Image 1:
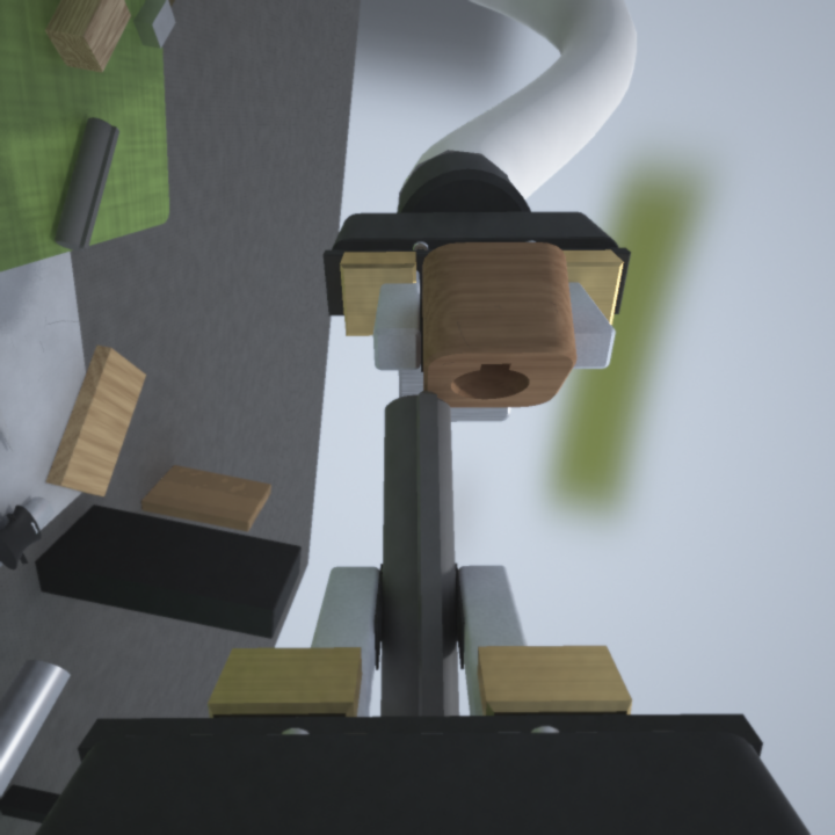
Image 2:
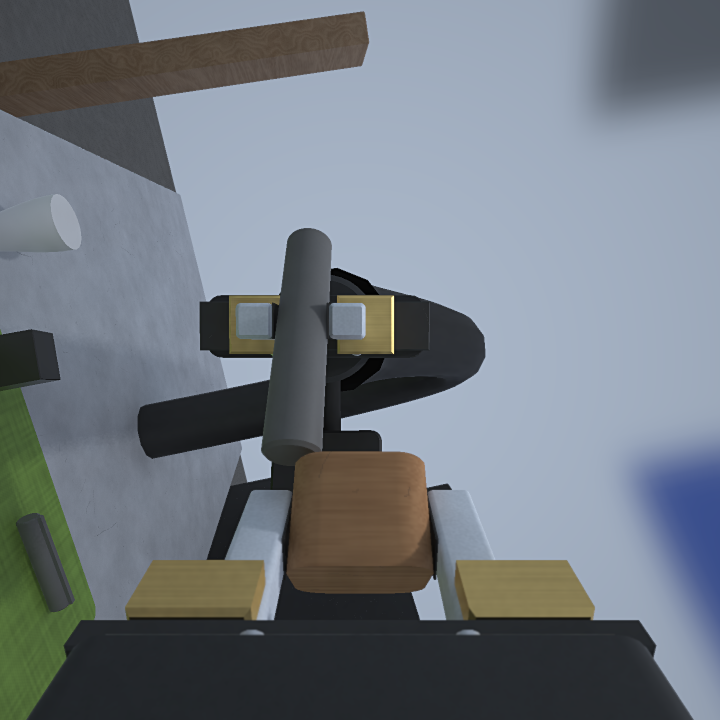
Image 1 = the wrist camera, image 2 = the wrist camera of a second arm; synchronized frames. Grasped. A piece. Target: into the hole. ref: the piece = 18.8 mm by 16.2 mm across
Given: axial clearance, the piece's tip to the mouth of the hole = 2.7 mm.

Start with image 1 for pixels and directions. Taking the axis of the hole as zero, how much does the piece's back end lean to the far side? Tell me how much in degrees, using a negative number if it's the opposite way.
0.0
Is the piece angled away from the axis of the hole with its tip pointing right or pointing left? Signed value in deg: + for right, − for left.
0.0
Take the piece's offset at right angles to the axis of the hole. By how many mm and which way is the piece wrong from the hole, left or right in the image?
17.6 mm left
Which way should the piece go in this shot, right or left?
It should go right.
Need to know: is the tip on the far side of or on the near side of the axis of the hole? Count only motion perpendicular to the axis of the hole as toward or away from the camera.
Far side
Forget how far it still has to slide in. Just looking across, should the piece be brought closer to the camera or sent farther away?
closer
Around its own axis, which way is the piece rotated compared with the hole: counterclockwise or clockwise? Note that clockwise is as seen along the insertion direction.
Clockwise
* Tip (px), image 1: (417, 405)
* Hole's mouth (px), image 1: (489, 385)
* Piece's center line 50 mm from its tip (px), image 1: (419, 621)
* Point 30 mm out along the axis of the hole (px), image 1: (496, 511)
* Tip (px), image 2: (291, 456)
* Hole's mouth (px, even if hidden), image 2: (356, 474)
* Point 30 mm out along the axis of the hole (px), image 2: (356, 381)
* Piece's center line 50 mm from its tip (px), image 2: (303, 312)
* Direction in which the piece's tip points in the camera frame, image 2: [0.00, 0.82, -0.57]
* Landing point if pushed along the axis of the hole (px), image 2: (290, 465)
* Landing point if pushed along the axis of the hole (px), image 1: (417, 395)
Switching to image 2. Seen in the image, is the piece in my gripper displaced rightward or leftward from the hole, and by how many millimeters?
Leftward, 17.6 mm
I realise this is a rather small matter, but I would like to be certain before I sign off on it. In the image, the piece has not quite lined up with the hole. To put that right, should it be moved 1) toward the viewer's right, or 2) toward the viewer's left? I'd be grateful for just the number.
1
